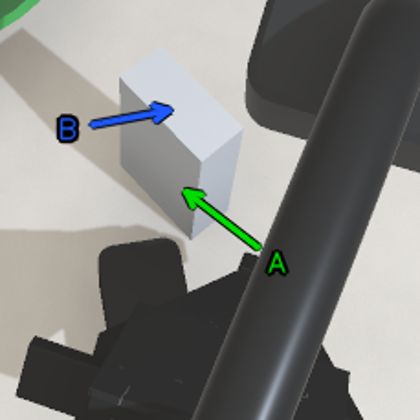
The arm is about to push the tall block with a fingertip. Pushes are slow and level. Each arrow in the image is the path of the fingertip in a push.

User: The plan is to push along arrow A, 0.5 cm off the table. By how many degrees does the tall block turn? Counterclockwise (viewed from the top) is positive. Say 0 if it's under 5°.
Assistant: 0
